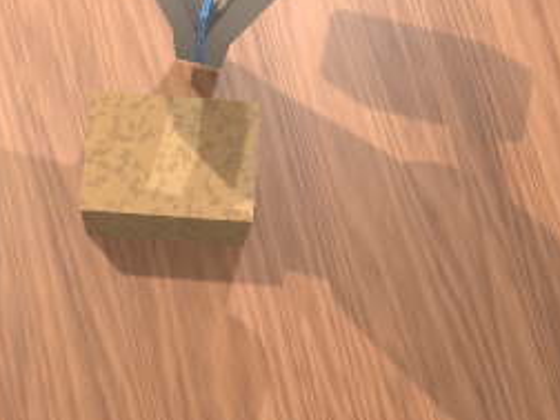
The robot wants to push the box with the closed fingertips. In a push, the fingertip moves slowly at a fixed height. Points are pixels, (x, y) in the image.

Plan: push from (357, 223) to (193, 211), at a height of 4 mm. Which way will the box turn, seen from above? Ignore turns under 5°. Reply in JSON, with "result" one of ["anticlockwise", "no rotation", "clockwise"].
{"result": "clockwise"}
